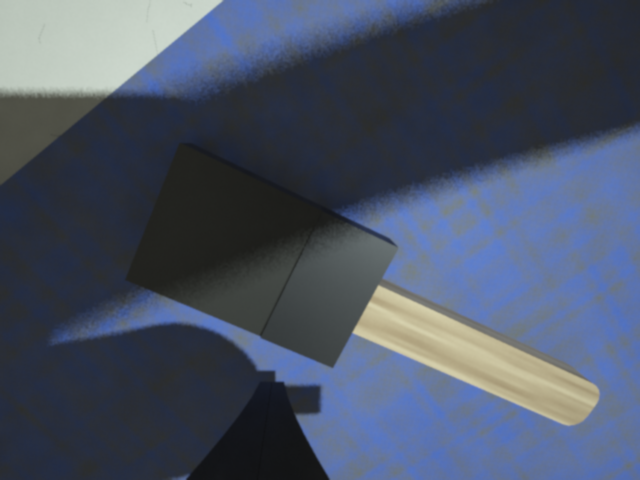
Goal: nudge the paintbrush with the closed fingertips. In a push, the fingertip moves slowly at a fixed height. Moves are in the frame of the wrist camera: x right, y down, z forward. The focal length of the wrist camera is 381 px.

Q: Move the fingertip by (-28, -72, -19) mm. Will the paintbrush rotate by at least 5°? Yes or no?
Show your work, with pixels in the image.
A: The push goes from (272, 392) to (172, 176).
In the image, it goes mostly up.
The center of mass is at (349, 296).
The push's line passes left of the center of mass.
Pushing up, left of the center of mass, turns it clockwise.
Answer: Yes
